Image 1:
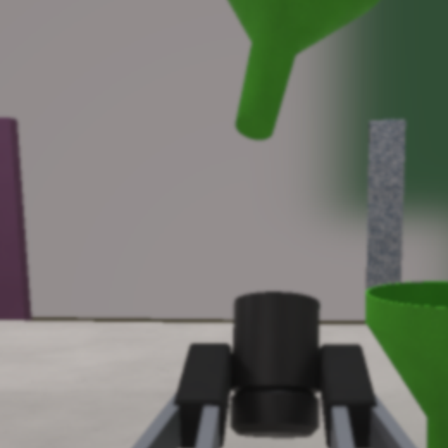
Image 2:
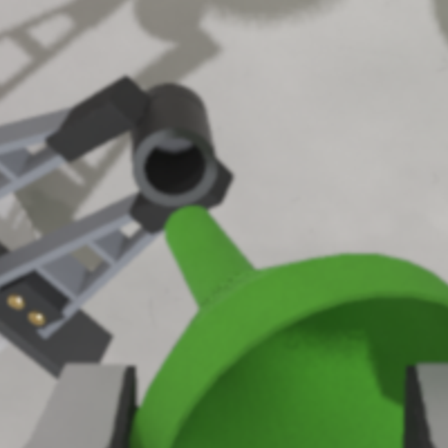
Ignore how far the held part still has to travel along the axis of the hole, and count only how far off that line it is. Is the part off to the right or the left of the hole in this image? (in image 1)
The left

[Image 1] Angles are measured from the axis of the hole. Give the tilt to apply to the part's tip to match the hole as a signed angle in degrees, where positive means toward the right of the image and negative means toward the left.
+10.0°

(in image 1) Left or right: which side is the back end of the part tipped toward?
Right

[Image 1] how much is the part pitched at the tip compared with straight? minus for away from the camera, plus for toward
+9.3°

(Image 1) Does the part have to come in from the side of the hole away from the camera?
Yes
